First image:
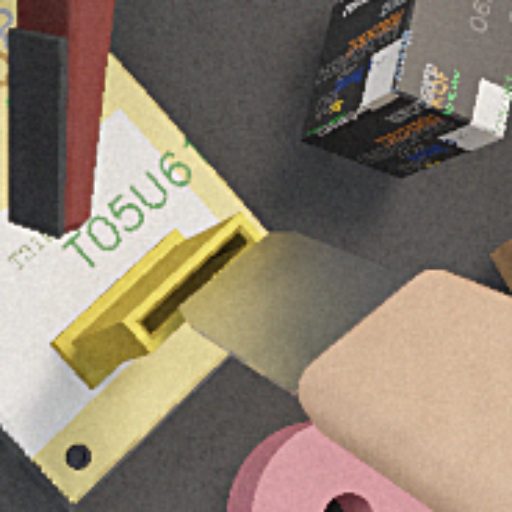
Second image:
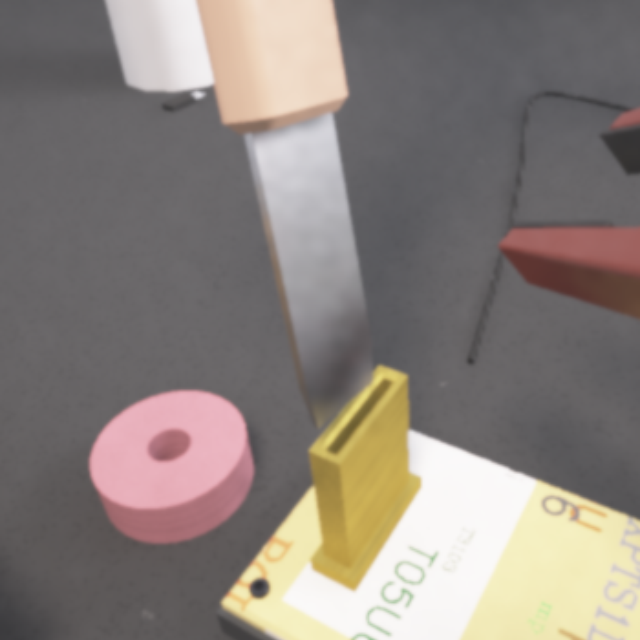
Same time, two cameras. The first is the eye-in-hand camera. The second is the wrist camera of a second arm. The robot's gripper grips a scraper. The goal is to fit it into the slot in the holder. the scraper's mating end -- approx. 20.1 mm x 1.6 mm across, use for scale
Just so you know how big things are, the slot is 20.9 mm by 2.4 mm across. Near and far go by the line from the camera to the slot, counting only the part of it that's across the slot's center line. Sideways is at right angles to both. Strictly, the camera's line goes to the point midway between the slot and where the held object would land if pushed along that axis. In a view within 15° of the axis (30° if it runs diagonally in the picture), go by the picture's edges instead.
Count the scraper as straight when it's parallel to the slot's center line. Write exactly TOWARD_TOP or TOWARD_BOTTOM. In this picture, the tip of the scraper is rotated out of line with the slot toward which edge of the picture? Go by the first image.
TOWARD_TOP
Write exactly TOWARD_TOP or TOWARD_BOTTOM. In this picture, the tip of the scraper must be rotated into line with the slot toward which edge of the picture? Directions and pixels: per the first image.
TOWARD_BOTTOM
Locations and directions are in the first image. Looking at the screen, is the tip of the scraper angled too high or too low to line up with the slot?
Too high
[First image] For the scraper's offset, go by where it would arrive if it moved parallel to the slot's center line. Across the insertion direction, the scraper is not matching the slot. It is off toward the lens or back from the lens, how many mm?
Back from the lens, 3 mm.
